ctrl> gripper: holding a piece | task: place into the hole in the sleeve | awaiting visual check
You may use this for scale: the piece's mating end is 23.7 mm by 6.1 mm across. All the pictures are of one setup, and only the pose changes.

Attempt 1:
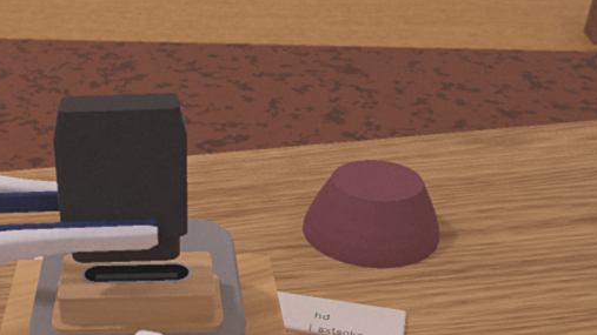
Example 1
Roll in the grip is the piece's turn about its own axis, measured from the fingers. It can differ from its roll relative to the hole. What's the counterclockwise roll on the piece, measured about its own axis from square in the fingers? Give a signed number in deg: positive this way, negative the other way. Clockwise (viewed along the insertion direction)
0
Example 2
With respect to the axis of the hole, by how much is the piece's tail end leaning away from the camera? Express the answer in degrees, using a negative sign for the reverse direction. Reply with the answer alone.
+5
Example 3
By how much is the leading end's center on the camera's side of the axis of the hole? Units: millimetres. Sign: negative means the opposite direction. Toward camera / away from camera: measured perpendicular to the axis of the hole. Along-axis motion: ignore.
+6.7
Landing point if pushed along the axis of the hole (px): (127, 290)

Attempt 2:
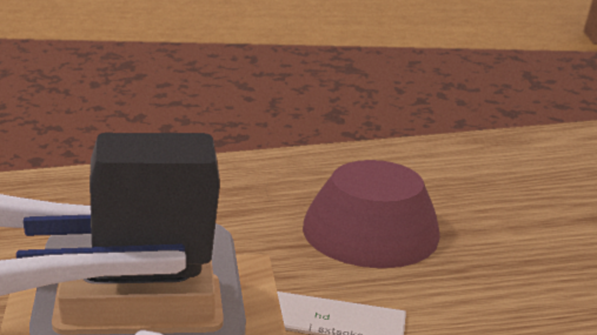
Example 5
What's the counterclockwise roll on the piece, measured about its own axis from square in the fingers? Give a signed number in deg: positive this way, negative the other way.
0
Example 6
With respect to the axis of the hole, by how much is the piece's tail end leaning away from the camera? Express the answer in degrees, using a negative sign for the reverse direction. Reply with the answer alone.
-11
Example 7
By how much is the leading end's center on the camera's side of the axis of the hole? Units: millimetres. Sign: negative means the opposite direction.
+0.2
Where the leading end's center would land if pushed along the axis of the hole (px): (150, 273)

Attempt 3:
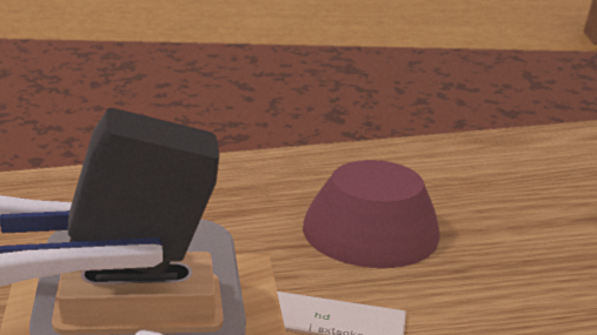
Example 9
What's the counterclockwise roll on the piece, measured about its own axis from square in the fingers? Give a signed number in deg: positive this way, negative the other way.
+1
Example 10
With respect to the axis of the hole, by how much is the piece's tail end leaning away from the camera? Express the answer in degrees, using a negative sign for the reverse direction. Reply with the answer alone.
-7
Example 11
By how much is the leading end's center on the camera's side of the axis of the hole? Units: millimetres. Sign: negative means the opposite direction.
+0.3
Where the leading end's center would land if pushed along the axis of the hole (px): (118, 274)

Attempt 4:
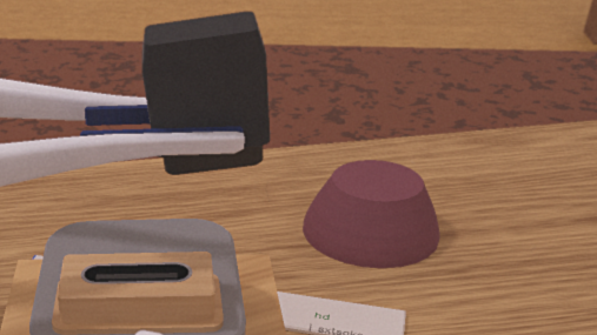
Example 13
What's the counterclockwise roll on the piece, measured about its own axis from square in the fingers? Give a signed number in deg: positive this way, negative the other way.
0
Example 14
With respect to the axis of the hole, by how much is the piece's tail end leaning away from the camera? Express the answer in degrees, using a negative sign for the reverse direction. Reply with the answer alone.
-7
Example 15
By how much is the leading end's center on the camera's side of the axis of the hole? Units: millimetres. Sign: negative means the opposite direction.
-20.3
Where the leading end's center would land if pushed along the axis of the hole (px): (212, 227)

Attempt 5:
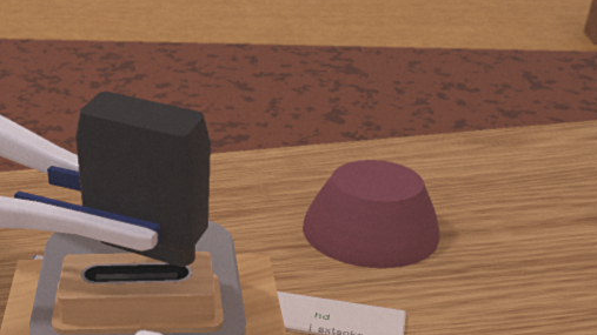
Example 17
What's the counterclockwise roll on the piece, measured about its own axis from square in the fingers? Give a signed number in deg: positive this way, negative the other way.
0
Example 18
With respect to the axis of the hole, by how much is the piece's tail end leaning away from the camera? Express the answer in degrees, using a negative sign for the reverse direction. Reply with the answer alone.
-6
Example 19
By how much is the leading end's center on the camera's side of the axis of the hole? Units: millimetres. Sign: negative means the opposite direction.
+0.9
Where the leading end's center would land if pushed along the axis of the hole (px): (147, 274)
